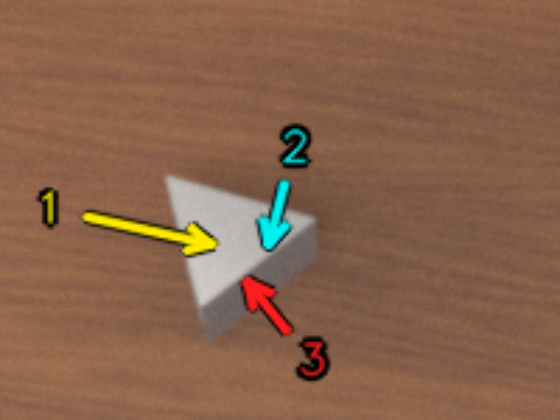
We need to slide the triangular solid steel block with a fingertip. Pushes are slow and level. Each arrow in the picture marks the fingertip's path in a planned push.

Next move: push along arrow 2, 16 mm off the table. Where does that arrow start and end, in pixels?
From (284, 184) to (268, 244)

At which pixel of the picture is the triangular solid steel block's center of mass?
(229, 252)

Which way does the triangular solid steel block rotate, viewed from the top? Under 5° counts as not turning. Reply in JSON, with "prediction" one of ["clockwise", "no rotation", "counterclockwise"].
{"prediction": "clockwise"}
